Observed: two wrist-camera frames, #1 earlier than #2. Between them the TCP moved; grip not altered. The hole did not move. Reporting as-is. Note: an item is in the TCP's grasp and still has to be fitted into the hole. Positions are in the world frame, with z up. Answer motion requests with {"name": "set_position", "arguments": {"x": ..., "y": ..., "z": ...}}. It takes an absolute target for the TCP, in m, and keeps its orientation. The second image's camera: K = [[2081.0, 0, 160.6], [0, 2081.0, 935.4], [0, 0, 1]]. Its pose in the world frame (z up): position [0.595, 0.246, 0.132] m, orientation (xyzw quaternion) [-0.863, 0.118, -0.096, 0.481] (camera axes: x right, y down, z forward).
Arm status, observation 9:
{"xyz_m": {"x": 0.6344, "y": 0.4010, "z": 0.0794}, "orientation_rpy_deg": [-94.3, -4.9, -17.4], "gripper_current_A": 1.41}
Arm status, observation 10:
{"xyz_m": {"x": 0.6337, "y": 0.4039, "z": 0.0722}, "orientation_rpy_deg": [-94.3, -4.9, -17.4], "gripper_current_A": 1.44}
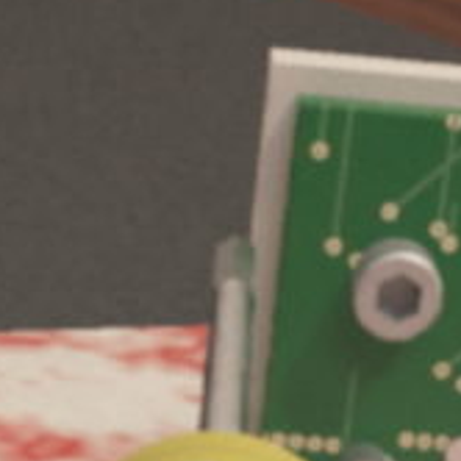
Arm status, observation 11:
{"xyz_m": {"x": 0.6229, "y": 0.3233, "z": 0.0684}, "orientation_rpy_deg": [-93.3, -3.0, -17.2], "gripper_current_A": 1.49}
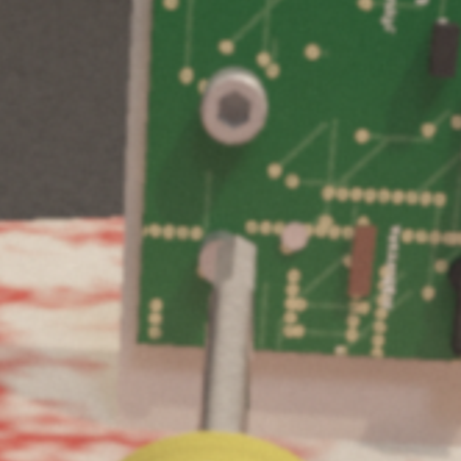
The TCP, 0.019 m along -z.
{"name": "set_position", "arguments": {"x": 0.6229, "y": 0.3233, "z": 0.0494}}

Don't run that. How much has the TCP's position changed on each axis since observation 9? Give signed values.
{"x": -0.0115, "y": -0.0777, "z": -0.0110}
